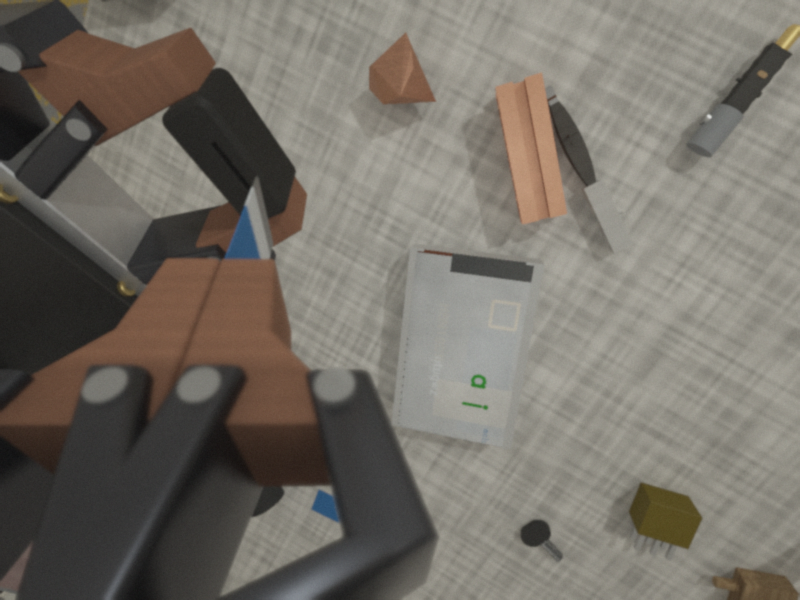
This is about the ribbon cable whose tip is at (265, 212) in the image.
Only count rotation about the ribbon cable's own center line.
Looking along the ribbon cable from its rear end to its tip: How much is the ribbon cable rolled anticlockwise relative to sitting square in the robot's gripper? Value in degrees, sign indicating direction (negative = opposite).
0.0
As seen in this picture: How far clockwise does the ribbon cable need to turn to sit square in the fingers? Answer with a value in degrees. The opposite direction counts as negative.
0.0
